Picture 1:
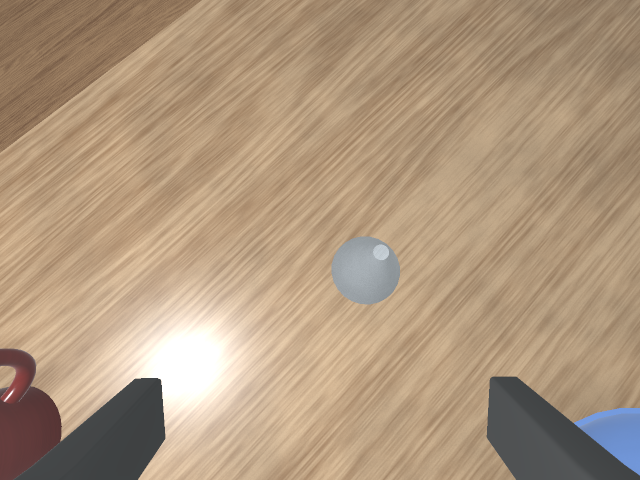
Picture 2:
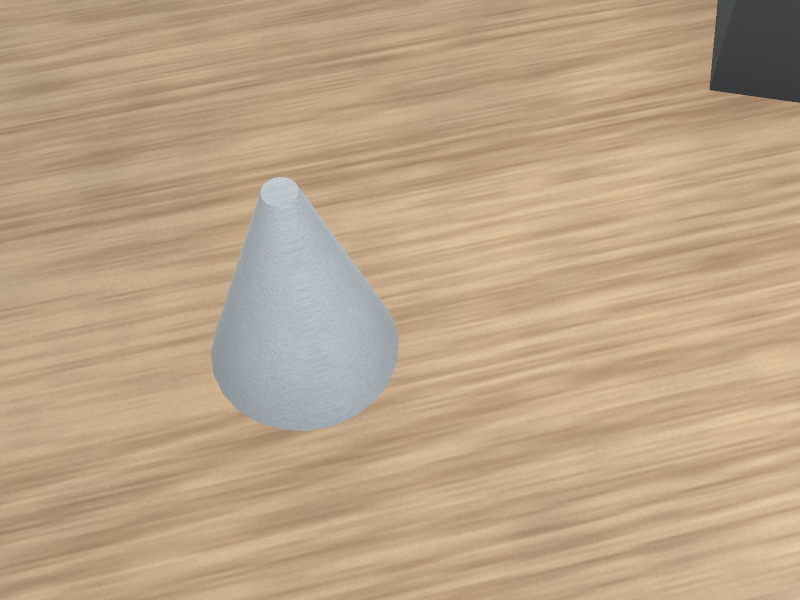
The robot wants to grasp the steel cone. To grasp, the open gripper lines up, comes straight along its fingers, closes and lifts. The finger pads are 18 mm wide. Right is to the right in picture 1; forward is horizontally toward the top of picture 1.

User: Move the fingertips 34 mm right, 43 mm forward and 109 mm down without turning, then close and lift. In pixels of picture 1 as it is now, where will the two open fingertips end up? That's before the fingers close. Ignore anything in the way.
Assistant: (307, 286) and (448, 285)

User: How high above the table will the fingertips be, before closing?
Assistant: 42 mm

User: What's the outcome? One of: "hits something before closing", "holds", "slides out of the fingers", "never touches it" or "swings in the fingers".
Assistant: slides out of the fingers

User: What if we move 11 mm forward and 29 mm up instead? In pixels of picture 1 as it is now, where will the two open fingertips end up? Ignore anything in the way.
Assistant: (95, 389) and (558, 387)

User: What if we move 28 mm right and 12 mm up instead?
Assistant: (255, 424) and (632, 423)

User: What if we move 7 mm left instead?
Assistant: (136, 409) and (460, 408)

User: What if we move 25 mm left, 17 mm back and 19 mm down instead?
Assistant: (107, 449) and (384, 449)

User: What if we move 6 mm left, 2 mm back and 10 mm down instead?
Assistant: (157, 406) and (450, 405)

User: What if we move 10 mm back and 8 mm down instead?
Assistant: (173, 439) and (478, 439)
